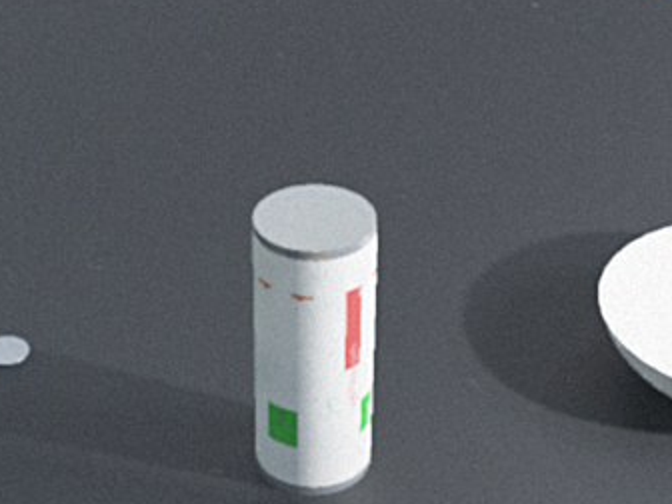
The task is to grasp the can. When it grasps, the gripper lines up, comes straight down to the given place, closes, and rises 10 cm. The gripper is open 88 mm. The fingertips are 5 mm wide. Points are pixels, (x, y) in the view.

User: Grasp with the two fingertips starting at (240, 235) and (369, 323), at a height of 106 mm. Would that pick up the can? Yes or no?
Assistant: Yes
